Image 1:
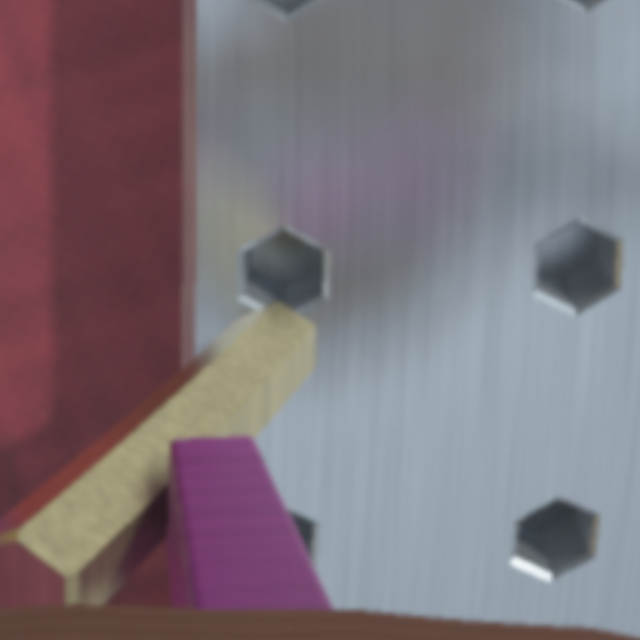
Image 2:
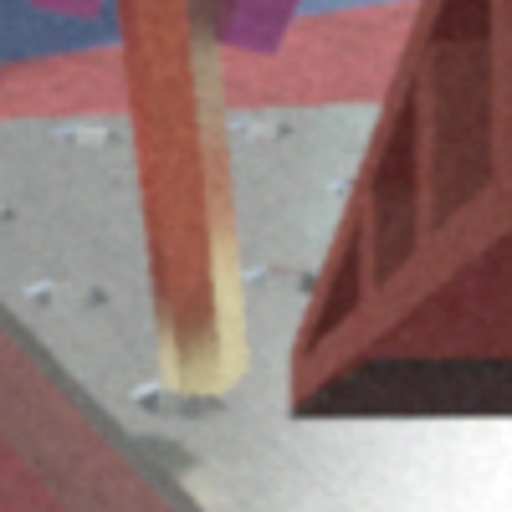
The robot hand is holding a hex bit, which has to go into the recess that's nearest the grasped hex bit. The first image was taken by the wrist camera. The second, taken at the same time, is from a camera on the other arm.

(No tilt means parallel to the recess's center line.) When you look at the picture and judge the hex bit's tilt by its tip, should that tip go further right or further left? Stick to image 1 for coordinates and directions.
The tip should go further left.

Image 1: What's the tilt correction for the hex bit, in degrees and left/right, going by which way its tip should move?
15° left

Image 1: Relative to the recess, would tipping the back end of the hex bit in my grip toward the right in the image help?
Yes

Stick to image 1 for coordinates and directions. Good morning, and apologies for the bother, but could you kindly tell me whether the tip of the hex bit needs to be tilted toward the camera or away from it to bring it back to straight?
Away

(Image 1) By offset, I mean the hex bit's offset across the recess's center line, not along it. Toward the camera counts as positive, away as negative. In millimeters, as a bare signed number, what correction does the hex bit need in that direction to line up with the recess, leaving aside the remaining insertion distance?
5.4

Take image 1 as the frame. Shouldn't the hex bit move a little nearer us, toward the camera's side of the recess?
Yes
